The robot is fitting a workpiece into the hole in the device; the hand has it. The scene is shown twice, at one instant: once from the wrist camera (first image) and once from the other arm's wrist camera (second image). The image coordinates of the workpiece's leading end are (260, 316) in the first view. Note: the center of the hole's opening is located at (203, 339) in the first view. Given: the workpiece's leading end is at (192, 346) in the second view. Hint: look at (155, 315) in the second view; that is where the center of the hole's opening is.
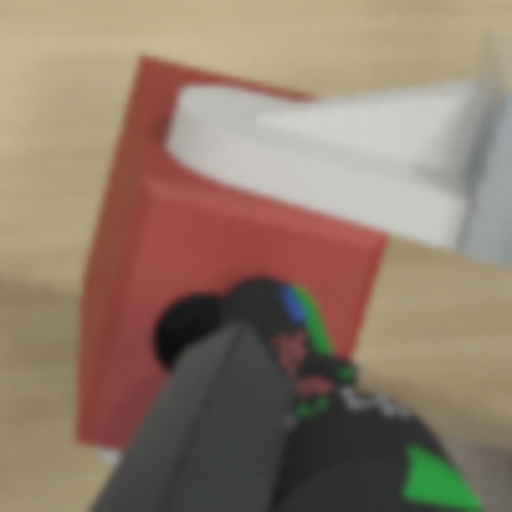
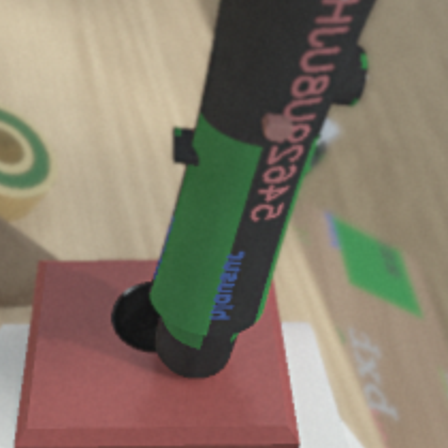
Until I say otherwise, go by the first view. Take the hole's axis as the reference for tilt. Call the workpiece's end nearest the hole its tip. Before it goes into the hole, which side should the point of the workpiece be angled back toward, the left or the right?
It should be angled back toward the right.

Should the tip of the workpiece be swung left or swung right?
It should be swung right.

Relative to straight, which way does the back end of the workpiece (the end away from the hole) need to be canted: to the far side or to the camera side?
Far side

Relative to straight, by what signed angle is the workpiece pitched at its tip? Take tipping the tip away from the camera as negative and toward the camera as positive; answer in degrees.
-7°

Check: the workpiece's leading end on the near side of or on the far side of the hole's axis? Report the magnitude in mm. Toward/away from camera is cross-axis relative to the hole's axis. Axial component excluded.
near side, 2.0 mm

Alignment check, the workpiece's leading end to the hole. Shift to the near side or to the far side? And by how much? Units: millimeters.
far side, 2.0 mm
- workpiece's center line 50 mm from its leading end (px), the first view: (335, 486)
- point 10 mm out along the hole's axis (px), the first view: (207, 380)
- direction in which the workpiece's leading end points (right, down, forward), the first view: [-0.25, -0.18, 0.95]
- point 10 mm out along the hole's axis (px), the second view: (155, 258)
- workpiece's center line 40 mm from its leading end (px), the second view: (282, 41)
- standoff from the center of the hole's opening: 0.6 mm
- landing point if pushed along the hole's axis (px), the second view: (192, 350)
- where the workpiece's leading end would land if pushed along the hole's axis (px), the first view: (259, 313)

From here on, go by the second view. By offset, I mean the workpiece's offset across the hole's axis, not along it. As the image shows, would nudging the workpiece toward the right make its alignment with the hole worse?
Yes

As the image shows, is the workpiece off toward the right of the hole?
Yes
